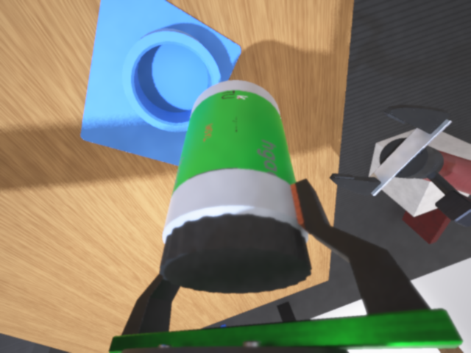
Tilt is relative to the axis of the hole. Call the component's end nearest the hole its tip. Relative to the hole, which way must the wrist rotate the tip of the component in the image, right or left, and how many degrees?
Left, 16 degrees

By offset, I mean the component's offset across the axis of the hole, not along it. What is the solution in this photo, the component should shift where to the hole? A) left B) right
A

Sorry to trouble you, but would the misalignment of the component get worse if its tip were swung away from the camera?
No

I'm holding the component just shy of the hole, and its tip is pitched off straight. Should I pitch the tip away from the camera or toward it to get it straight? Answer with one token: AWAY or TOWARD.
AWAY

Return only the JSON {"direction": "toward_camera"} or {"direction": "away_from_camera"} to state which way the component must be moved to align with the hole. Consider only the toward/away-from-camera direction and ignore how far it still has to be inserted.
{"direction": "toward_camera"}

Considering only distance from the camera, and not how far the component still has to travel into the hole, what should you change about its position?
Move it closer to the camera
